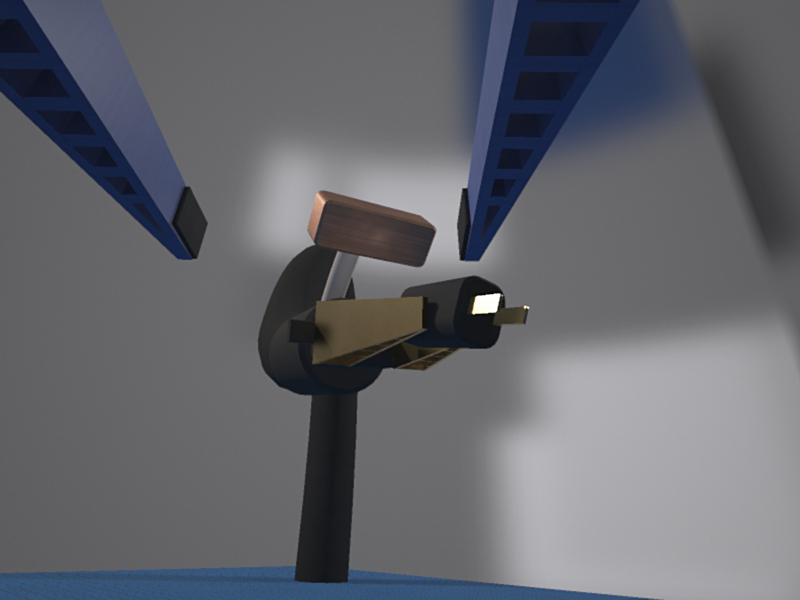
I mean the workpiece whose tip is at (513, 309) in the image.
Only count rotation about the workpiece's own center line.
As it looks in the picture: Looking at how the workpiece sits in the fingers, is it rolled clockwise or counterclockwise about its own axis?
clockwise

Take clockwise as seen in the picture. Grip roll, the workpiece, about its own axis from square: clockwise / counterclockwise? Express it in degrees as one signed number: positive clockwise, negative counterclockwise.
12

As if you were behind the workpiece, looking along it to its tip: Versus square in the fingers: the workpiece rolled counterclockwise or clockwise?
counterclockwise

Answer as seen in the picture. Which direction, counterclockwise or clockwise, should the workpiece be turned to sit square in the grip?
counterclockwise

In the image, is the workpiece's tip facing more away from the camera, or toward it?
toward
